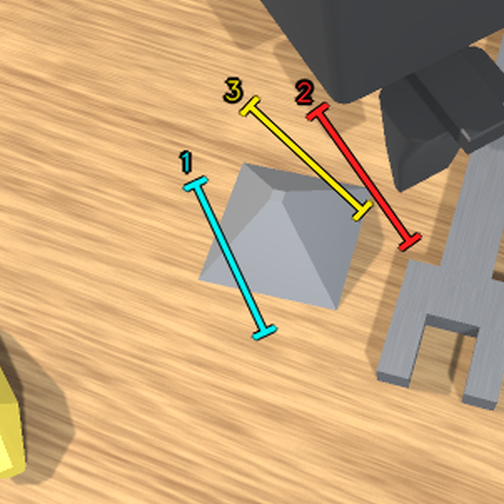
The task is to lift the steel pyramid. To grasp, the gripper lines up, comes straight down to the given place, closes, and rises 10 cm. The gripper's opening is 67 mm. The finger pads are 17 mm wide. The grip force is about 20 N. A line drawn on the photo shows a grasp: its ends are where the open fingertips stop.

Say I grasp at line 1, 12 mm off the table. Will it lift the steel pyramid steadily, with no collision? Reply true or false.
false
